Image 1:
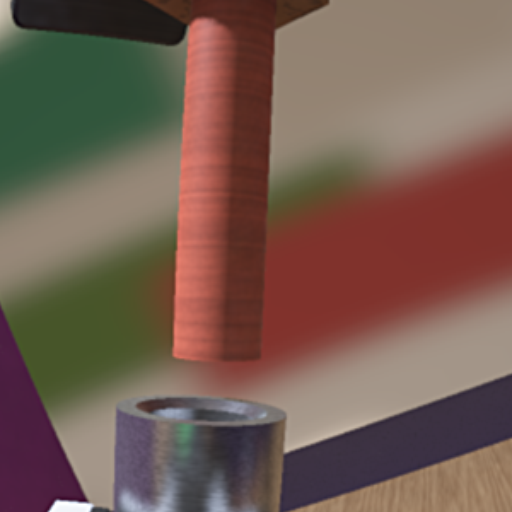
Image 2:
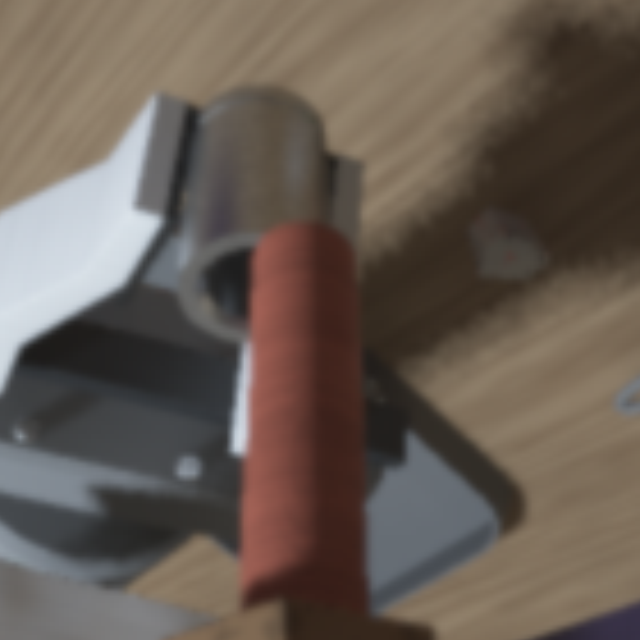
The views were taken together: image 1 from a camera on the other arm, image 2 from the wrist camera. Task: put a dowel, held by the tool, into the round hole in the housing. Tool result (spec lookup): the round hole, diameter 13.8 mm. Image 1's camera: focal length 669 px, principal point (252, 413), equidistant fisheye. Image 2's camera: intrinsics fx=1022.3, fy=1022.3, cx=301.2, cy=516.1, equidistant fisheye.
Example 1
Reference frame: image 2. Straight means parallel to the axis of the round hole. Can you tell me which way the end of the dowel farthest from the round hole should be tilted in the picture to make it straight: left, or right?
Right
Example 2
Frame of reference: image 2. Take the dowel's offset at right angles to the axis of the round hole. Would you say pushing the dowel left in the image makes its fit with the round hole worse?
No
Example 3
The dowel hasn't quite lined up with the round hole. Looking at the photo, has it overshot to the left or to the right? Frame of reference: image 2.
It has overshot to the right.
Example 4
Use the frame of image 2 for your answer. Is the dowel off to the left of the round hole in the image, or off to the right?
It's off to the right.
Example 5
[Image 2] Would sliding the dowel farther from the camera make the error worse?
No
